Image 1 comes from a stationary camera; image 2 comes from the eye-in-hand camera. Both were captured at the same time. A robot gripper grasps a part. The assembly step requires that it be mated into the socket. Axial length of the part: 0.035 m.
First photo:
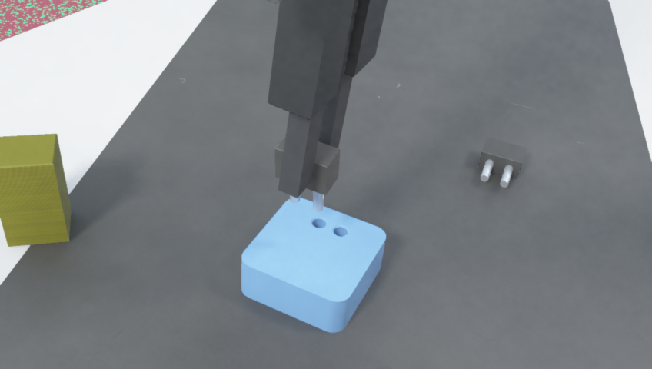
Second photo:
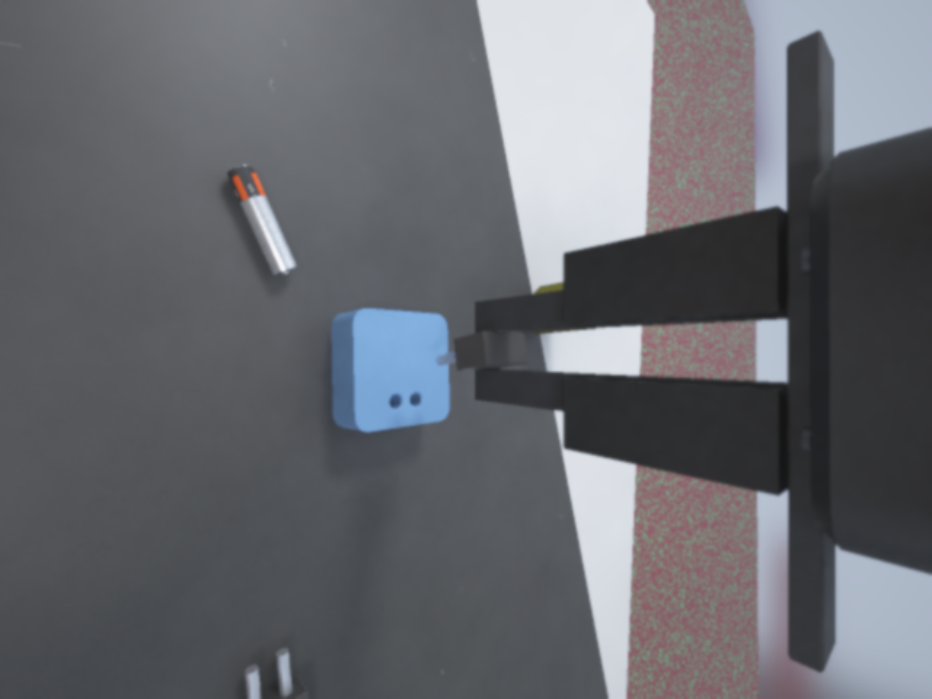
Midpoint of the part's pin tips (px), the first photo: [306, 203]
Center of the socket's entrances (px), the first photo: [330, 226]
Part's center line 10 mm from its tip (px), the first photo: [306, 188]
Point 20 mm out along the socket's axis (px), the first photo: [333, 196]
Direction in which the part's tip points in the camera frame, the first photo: [-0.03, 0.71, 0.71]
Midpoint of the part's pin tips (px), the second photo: [449, 360]
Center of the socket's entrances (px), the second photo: [406, 400]
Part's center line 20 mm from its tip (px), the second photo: [480, 353]
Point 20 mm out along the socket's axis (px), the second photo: [431, 402]
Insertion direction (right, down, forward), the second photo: [-0.69, 0.05, 0.72]
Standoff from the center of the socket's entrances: 27.1 mm
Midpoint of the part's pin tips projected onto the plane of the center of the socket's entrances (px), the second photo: [414, 361]
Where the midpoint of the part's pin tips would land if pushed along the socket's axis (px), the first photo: [302, 245]
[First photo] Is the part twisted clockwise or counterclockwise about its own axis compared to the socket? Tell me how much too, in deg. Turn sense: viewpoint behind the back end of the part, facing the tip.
0.0°
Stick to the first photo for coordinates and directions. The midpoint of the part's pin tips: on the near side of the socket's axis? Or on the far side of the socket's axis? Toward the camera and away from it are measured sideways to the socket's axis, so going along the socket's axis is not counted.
Near side
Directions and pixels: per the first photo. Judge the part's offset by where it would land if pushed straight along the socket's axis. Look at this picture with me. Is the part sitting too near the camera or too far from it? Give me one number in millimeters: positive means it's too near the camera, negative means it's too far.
+15.8 mm
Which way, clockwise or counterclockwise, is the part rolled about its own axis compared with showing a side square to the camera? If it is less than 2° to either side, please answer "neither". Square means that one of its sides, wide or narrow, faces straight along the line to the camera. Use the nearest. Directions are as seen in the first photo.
Clockwise
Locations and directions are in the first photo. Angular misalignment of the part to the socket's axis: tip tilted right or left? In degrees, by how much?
Right, 2.4°
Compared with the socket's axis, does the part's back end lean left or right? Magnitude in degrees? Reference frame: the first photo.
Left, 2.4°
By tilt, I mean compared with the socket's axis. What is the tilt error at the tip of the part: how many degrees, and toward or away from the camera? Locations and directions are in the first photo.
5.9° away from the camera
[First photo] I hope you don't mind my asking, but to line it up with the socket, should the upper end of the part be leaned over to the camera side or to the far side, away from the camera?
Far side
